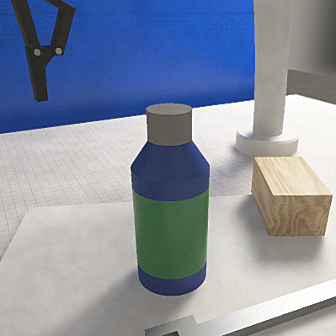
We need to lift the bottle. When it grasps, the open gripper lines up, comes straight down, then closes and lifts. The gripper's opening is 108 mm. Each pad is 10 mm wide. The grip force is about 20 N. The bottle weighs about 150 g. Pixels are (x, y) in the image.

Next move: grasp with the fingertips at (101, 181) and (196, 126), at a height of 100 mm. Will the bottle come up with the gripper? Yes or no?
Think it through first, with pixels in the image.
Way in: clear.
The fingers overlap it by 24 mm from their tips.
Width at the pads: 31 mm
Once gripped, the pads press on it about 20° from head-on.
Weight: about 150 g
Center of mass: (171, 211), 4 mm horizontally from the middle of where it's gripped
The pads can hold that.
Answer: Yes
